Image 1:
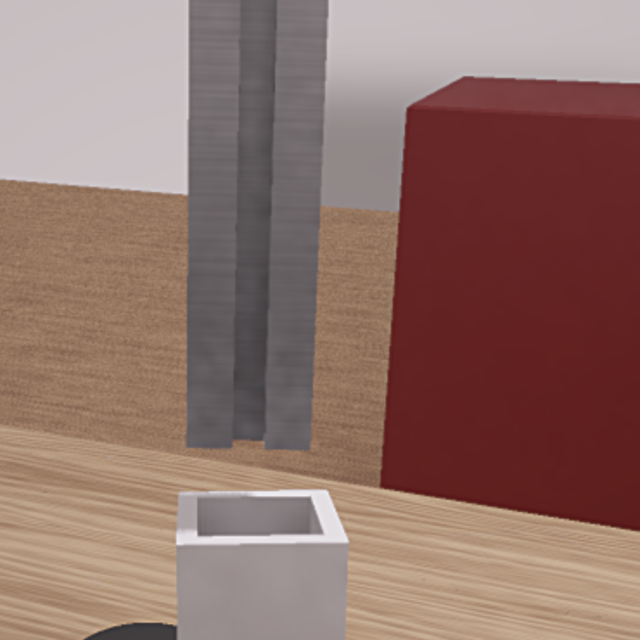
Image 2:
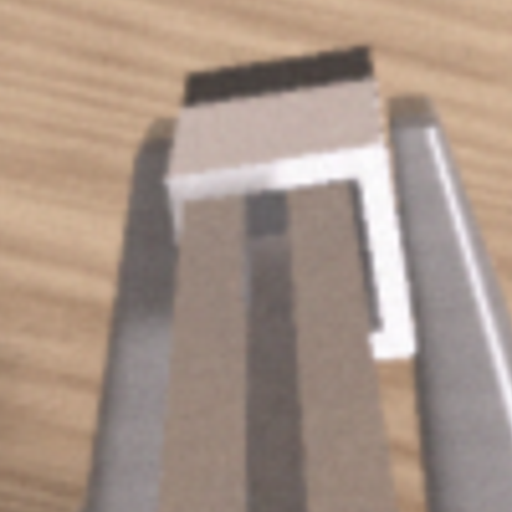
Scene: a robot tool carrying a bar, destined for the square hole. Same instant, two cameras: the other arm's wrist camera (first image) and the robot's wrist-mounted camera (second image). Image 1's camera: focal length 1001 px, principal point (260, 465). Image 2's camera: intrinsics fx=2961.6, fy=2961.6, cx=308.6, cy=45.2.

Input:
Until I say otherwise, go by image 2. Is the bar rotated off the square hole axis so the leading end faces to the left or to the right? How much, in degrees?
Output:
1 degree left
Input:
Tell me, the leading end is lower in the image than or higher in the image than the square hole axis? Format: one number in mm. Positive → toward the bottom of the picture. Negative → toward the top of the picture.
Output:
-1.6
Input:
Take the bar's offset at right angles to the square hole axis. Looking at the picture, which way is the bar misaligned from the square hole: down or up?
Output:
Up
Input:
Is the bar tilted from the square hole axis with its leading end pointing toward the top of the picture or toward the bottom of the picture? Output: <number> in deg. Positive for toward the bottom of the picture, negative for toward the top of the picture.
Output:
0
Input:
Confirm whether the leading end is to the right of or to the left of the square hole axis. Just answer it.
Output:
Left
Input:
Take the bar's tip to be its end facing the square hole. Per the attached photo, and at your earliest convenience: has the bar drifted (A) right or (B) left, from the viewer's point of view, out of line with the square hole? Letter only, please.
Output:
B
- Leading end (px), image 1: (248, 434)
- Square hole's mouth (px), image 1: (257, 515)
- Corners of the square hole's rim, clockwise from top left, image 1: (197, 497), (310, 495), (325, 534), (197, 536)
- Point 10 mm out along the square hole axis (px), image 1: (258, 400)
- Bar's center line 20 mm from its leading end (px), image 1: (253, 191)
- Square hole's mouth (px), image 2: (291, 266)
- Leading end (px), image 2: (275, 270)
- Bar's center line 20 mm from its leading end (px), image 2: (279, 366)
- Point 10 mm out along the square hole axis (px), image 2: (291, 310)
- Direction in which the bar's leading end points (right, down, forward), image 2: [-0.02, -0.18, 0.98]
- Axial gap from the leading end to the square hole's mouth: 6.7 mm
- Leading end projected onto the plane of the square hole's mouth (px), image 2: (275, 242)
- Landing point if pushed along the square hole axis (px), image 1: (247, 508)
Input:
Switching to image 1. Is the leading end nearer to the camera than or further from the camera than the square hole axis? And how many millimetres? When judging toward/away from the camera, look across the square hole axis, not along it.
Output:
1.6 mm further
